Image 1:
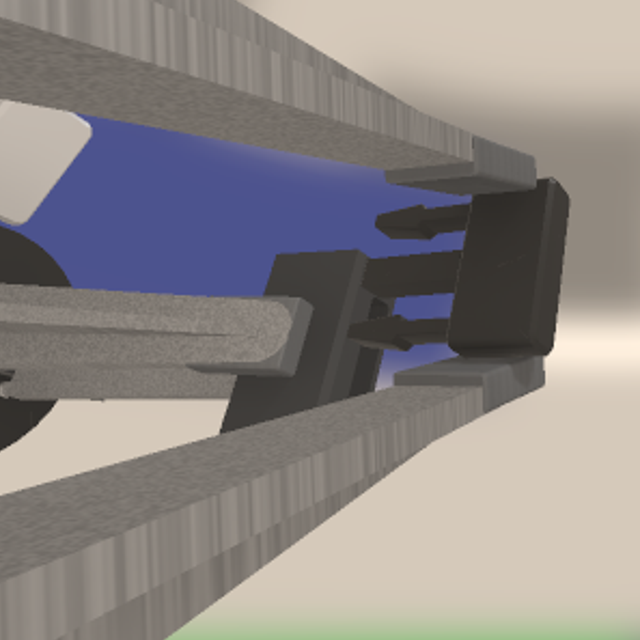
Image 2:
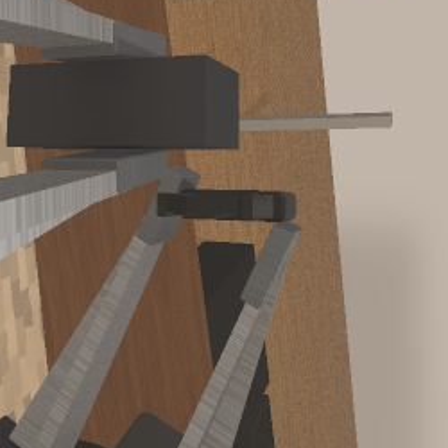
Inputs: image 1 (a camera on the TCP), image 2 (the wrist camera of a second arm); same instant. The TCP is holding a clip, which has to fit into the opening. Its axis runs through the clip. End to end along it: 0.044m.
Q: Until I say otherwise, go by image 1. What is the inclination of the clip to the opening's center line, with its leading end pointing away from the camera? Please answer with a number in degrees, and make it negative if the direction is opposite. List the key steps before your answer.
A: If it were straight, the clip would be seen about 54° from end-on
It's seen about 51° from end-on
Its back end leans 54 - 51 = 3° toward the camera, so its leading end points away from the camera
Answer: 3
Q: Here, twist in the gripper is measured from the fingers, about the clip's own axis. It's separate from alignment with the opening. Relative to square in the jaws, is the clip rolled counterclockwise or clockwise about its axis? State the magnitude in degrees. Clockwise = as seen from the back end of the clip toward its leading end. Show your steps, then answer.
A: Across its leading end, its midline runs from [357, 342] to [386, 220]
Square in the fingers, that would run from [377, 345] to [367, 212]
So it's rolled about 25° clockwise
Answer: clockwise, 25°
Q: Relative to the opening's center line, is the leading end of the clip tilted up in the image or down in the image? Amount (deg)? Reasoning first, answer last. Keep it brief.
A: Leading end at [372, 279]
30 mm back along its center line: [491, 268]
If it were straight, that would be at [494, 273]
The difference has a component of 4.8 px up in the image
At about 4.79 px/mm, that's 4.8 / 4.79 = 1.0 mm
Its back end leans asin(1.0 / 30) = 2° that way, so its leading end points down in the image
Answer: down, 2°
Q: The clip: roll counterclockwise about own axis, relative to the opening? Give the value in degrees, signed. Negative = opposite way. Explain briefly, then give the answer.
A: Across its leading end, its midline runs from [357, 342] to [386, 220]
Matched to the opening, that would run from [357, 342] to [386, 220]
So it's rolled about 0°
Answer: 0
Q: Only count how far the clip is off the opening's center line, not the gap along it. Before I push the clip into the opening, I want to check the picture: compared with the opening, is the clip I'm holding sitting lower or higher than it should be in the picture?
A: higher
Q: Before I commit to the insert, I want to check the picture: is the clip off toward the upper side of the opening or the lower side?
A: It's off toward the upper side in the picture.
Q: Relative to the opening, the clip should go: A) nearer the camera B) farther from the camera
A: B
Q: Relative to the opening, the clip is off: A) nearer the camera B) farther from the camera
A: A
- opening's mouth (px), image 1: [366, 361]
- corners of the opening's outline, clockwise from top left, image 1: [373, 295], [389, 306], [360, 430], [341, 423]
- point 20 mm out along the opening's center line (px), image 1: [434, 361]
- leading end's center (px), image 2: [203, 205]
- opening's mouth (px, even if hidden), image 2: [147, 105]
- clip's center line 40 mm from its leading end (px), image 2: [242, 204]
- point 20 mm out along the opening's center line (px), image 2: [175, 112]
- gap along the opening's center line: 17.6 mm
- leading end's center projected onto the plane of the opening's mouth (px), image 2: [181, 210]
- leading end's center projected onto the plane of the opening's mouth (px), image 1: [307, 282]
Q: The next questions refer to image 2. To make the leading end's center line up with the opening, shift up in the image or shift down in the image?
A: up
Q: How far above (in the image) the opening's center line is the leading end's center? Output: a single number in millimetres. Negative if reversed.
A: -27.2
